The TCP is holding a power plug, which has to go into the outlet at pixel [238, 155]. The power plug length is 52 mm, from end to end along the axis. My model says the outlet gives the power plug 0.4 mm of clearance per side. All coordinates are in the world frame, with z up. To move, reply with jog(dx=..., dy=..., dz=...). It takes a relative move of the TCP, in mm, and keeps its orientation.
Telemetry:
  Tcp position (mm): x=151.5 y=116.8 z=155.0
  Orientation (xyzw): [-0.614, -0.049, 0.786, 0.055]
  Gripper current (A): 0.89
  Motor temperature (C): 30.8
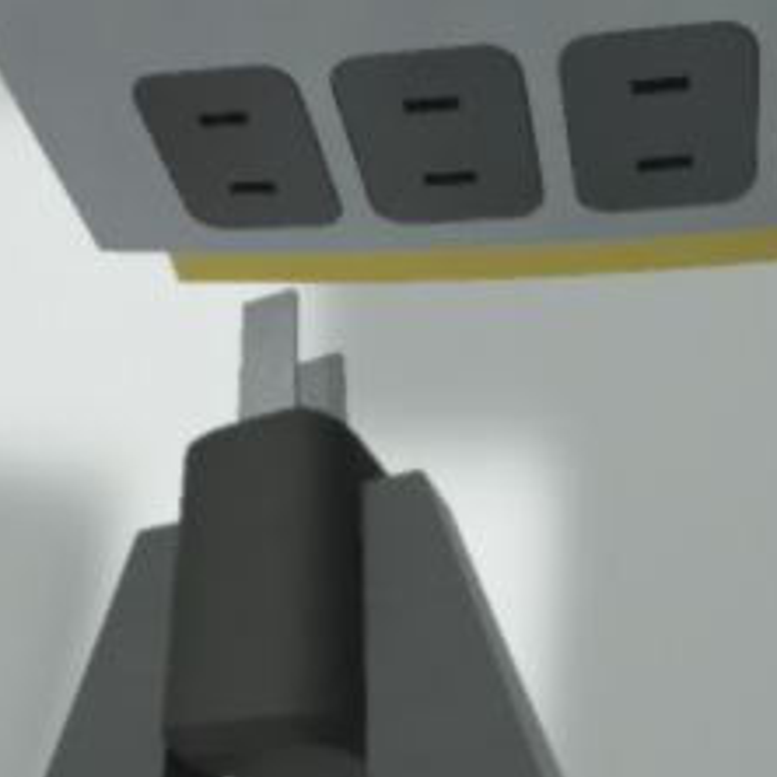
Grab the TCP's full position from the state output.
x=151.5 y=116.8 z=155.0

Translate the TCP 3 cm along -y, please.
jog(dx=0.0, dy=-30.0, dz=0.0)

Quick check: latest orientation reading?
[-0.614, -0.049, 0.786, 0.055]
